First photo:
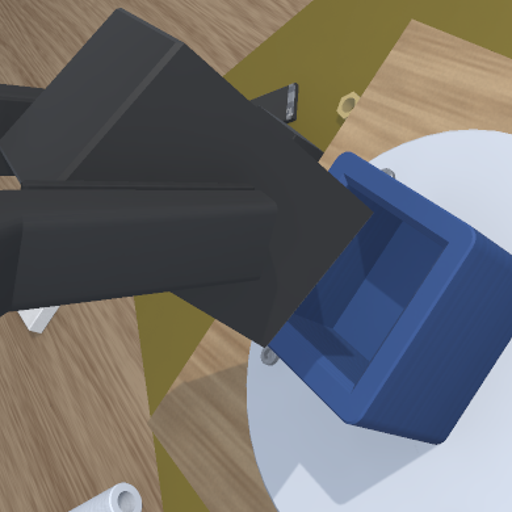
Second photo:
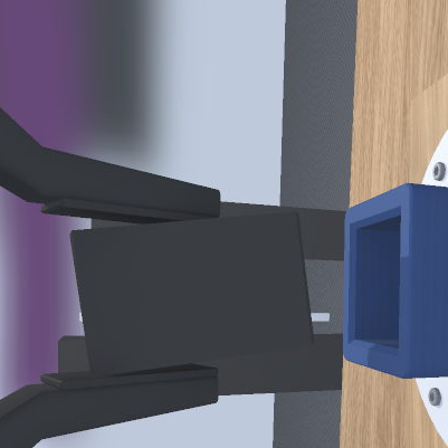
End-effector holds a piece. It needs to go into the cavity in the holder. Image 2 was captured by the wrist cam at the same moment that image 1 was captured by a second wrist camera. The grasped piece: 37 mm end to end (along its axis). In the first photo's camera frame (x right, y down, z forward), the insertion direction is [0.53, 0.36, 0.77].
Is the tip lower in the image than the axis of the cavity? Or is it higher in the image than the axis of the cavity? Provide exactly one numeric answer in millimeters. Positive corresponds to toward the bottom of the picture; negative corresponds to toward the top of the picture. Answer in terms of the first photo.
0.3

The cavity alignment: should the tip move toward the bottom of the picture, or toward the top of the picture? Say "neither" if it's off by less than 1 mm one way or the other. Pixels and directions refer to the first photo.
neither

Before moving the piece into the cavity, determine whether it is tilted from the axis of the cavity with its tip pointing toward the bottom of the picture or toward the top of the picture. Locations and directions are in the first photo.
down

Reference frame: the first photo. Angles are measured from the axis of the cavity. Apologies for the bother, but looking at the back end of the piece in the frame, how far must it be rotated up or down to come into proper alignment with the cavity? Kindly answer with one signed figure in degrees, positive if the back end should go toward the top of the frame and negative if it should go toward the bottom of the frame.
-8.9°

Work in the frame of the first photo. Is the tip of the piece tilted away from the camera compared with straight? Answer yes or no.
no

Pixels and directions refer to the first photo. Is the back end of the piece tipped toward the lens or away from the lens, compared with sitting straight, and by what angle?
Away from the lens, 6.6°

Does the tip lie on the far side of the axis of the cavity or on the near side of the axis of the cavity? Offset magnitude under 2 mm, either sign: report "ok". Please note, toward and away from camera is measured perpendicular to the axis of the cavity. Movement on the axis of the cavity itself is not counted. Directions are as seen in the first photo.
ok
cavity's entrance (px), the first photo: (346, 275)
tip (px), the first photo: (284, 247)
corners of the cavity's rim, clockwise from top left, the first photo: (343, 181), (439, 245), (350, 383), (264, 302)
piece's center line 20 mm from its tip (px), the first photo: (185, 174)
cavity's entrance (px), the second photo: (371, 283)
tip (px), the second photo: (298, 280)
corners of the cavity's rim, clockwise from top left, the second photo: (351, 228), (398, 213), (395, 349), (349, 339)
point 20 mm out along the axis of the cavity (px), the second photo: (276, 280)
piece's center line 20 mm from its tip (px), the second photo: (193, 292)
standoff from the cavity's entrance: 15.5 mm
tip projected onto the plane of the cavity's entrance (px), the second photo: (371, 282)
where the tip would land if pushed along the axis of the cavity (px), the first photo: (346, 277)

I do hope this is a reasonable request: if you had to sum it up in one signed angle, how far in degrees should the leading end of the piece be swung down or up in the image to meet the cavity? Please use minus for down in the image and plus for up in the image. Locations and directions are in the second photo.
-8.2°

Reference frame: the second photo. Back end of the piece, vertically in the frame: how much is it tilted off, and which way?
8.2°, down
